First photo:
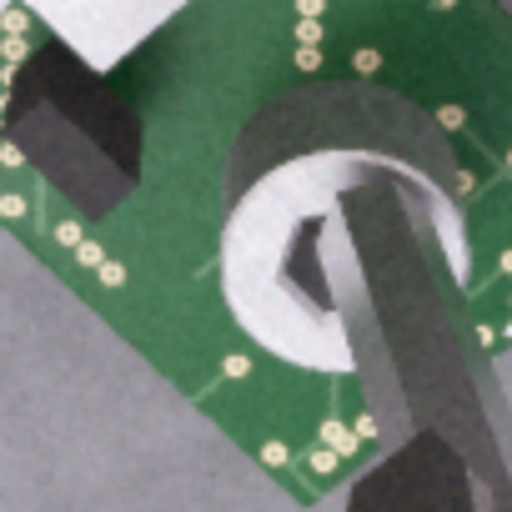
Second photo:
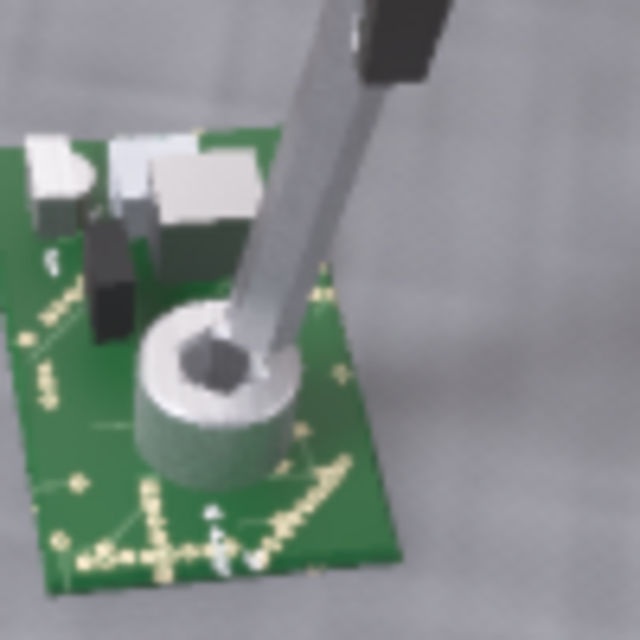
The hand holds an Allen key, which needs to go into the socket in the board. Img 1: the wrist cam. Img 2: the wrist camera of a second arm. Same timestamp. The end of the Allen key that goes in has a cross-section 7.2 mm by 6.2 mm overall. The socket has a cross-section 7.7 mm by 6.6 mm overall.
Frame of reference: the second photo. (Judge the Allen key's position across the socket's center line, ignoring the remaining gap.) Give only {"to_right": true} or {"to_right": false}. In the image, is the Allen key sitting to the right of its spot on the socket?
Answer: {"to_right": true}
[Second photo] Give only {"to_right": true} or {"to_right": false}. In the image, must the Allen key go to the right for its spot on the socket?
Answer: {"to_right": false}
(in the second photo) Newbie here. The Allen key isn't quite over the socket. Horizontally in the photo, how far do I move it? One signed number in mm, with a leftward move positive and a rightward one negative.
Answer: +3.1 mm
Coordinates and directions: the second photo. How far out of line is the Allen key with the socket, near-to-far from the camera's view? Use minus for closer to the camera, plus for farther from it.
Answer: +2.5 mm
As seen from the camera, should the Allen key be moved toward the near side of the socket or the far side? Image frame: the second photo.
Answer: near
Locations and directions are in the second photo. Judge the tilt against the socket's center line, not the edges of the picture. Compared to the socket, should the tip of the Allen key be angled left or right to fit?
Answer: Right.
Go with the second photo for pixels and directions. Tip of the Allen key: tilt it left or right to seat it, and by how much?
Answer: Right by 8°
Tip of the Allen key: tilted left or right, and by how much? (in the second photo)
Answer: Left by 8°
